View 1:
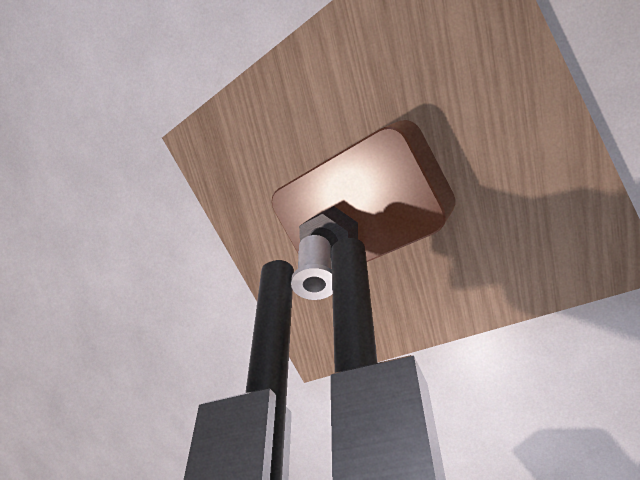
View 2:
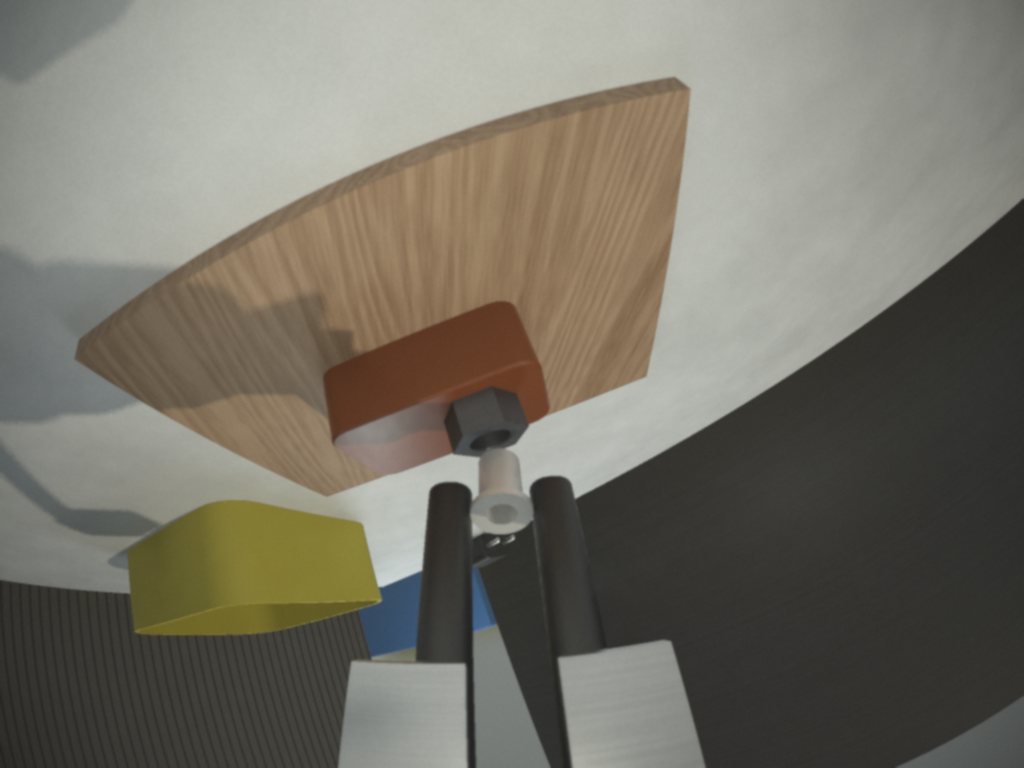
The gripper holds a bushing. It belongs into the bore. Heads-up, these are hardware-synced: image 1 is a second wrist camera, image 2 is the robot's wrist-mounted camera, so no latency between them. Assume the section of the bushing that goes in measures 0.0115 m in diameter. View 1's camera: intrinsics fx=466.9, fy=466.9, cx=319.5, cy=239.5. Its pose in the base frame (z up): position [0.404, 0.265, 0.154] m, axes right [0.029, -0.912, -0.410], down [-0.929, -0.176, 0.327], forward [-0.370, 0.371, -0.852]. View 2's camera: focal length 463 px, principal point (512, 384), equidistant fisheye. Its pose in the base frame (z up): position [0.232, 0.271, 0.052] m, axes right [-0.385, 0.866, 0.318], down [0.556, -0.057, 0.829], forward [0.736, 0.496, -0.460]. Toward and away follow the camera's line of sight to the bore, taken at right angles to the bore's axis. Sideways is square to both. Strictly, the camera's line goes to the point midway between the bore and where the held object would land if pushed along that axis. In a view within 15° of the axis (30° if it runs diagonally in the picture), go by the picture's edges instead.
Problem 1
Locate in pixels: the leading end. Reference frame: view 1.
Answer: (314, 246)
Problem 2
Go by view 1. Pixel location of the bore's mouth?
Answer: (323, 242)
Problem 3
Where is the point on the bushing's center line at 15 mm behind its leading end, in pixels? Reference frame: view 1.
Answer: (314, 276)
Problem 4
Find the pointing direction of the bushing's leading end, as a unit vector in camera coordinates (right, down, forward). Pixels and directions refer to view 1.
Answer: [0.00, -0.67, 0.74]
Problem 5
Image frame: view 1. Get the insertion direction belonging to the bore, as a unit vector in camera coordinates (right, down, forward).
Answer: [0.41, -0.33, 0.85]
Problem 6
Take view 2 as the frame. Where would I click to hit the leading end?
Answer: (498, 464)
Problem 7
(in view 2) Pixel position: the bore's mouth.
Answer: (491, 440)
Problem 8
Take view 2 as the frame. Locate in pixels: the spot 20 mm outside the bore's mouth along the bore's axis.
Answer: (514, 506)
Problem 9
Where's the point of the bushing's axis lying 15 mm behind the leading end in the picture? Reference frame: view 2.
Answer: (501, 504)
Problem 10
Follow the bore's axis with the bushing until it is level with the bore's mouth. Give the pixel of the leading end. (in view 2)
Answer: (491, 441)
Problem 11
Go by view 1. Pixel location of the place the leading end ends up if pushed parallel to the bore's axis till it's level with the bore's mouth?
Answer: (322, 240)
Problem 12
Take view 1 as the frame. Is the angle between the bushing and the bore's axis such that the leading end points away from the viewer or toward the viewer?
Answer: Away
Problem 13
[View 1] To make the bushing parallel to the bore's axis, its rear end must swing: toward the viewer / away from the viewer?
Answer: Away
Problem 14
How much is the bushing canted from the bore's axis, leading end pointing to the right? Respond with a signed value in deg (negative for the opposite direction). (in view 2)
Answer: 10.4
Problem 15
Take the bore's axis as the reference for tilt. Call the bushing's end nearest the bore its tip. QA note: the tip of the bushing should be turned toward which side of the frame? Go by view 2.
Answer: Left
